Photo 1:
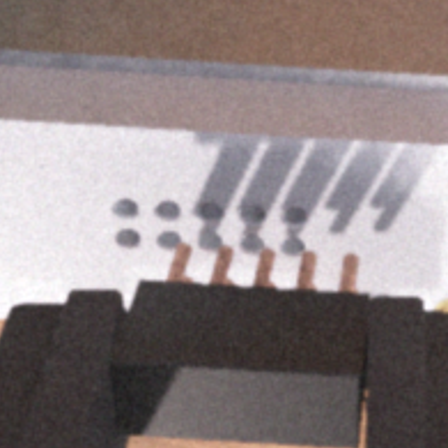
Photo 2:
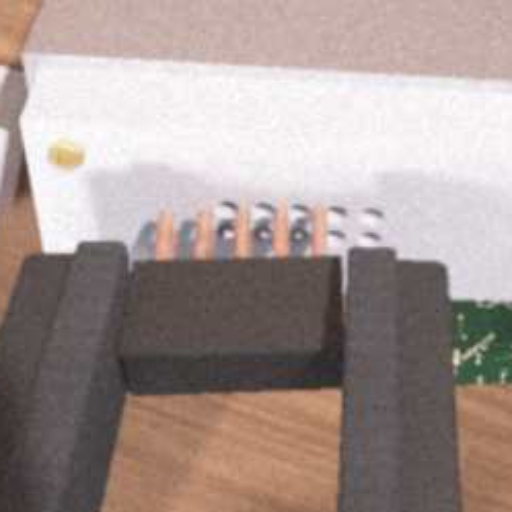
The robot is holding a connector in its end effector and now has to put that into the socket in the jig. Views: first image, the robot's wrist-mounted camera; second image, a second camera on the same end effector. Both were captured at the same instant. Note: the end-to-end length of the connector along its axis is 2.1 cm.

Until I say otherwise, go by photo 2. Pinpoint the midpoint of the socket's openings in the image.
(298, 224)

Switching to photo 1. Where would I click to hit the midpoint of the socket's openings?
(211, 228)

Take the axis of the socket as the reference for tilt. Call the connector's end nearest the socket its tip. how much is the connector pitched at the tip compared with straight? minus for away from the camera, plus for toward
-6°

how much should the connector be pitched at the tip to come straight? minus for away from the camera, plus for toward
+6°

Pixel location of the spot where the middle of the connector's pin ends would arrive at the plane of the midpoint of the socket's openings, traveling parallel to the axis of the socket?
(270, 252)

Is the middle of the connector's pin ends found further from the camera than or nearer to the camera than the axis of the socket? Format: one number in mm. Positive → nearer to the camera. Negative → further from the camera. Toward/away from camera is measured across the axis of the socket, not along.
-2.8

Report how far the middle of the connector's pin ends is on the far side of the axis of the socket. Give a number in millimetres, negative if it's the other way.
2.8

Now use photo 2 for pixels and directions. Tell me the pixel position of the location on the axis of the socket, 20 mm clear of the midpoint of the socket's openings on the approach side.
(287, 352)

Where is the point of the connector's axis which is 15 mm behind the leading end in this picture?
(238, 325)

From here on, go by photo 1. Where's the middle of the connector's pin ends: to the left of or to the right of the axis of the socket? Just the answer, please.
right

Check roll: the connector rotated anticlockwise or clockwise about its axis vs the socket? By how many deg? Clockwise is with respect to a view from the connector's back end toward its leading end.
anticlockwise, 2°

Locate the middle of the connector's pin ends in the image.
(268, 270)

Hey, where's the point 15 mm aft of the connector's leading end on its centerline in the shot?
(246, 362)

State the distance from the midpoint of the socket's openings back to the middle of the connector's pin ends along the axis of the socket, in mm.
2.9 mm

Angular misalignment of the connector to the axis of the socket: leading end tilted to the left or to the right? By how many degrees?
right, 4°

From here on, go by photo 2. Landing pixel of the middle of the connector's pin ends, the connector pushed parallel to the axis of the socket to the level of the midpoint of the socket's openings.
(246, 205)

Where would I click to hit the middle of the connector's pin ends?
(244, 222)

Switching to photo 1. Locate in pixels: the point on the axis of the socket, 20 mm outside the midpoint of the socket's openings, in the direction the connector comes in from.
(184, 364)

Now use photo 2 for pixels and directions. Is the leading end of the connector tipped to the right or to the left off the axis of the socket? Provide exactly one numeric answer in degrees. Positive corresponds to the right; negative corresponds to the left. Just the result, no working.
-4

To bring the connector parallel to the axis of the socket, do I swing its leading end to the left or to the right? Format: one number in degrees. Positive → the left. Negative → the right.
-4
